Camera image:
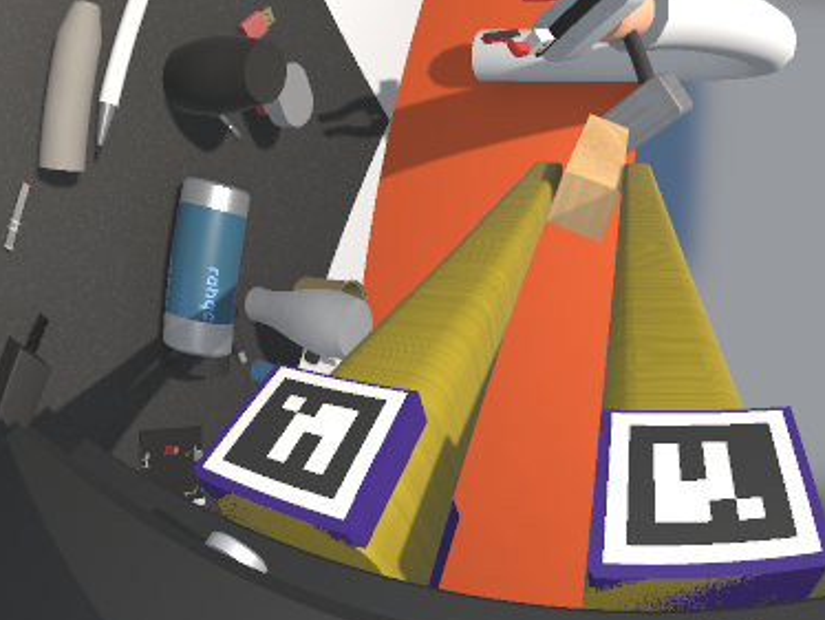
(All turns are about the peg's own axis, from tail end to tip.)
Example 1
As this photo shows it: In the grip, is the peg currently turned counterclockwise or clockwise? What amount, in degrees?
clockwise, 21°
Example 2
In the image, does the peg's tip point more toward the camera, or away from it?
away
